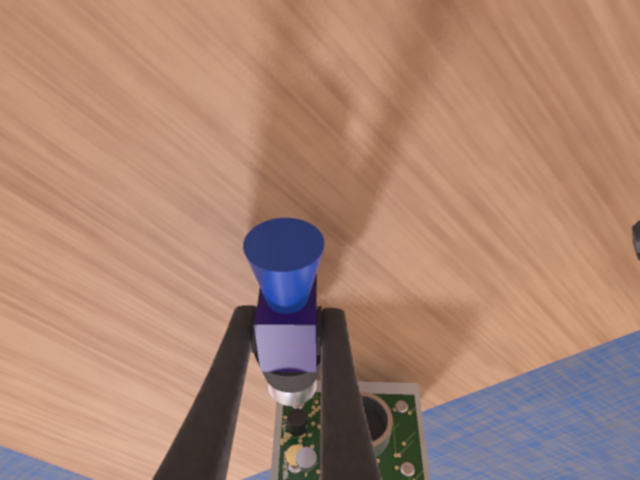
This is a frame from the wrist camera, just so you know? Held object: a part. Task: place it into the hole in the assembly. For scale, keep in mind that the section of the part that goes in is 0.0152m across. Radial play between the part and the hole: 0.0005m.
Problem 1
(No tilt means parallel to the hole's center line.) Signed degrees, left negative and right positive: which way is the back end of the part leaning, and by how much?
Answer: -2°
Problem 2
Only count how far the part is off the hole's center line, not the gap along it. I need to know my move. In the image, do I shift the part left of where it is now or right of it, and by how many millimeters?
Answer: Right of it, 23.5 mm
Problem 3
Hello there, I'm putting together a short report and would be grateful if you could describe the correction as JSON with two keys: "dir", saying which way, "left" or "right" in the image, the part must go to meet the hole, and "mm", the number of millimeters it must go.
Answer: {"dir": "right", "mm": 23.5}
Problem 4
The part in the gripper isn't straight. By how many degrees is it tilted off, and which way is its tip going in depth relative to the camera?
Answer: 3°, tip toward the camera
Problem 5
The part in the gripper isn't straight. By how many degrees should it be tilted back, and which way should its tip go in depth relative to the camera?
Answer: 3°, tip away from the camera
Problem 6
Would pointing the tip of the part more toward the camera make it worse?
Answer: Yes
